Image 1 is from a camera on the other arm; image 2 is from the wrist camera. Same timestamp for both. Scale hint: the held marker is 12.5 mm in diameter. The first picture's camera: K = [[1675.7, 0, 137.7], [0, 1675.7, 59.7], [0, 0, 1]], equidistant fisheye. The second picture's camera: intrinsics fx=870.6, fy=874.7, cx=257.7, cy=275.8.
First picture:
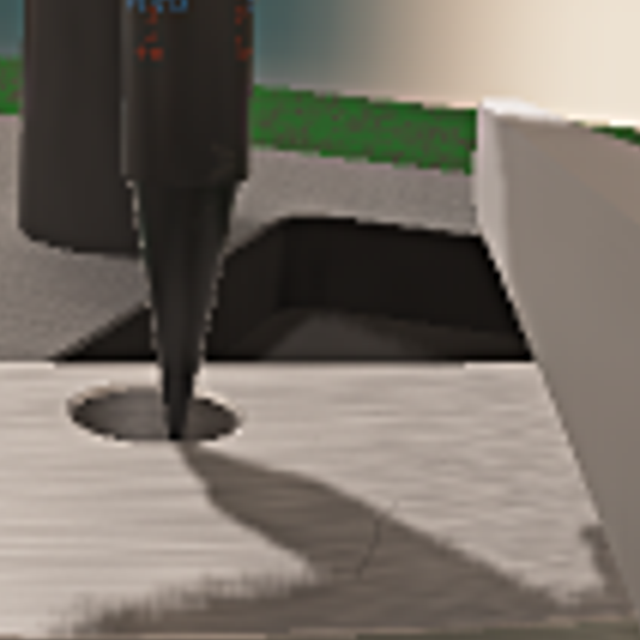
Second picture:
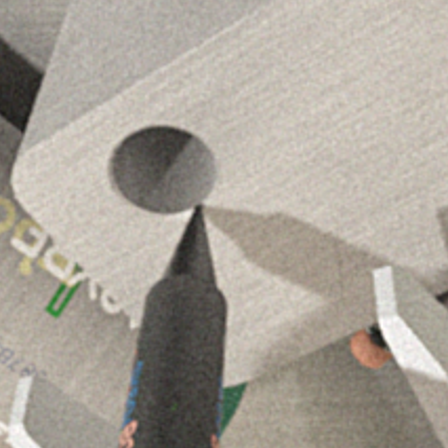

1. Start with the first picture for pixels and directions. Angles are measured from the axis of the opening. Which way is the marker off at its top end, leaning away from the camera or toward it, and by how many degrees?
Away from the camera, 2.9°
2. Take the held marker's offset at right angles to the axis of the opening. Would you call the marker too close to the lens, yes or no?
Yes
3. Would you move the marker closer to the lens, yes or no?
No
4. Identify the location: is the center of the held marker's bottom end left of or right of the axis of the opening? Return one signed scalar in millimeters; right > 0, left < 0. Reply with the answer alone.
2.2
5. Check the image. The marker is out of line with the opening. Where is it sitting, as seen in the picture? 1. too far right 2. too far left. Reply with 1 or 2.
1
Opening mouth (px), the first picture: x=155, y=411
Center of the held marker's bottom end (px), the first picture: x=176, y=440
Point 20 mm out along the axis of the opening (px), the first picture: x=165, y=227
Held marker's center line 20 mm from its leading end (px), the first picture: x=182, y=245
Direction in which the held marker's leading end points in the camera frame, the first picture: [-0.03, 1.00, 0.09]
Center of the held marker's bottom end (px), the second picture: x=198, y=207
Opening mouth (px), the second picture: x=164, y=174
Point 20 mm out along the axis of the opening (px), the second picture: x=156, y=248
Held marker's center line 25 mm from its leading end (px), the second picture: x=187, y=299
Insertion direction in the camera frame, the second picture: [-0.03, -0.64, 0.77]
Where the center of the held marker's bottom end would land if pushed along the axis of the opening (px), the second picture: x=198, y=206
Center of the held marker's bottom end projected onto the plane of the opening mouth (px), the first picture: x=176, y=441
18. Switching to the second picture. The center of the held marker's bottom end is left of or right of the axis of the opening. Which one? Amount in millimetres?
Right, 6.2 mm
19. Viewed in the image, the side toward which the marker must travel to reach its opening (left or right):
Left
